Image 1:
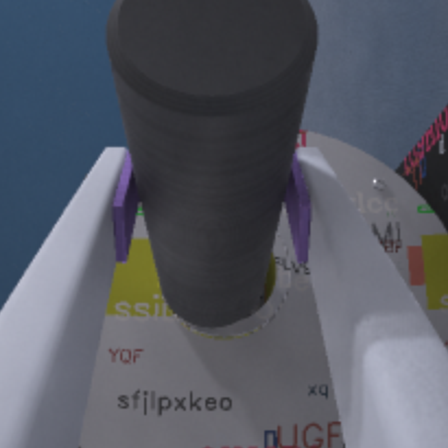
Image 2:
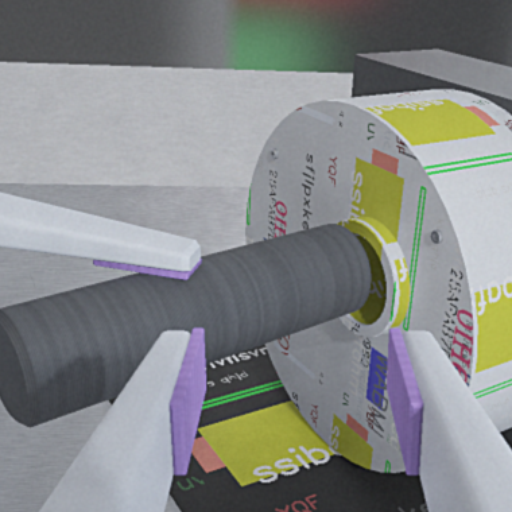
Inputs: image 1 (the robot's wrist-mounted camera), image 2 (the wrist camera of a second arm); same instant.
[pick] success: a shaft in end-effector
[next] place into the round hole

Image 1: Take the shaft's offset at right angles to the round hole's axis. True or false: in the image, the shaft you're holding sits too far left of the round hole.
True
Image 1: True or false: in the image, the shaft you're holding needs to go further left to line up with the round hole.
False
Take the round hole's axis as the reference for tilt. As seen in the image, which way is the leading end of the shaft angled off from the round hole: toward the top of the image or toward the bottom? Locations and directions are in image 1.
bottom
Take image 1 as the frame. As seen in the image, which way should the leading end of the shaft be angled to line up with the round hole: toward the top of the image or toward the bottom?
top
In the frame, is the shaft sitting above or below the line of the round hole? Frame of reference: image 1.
Below
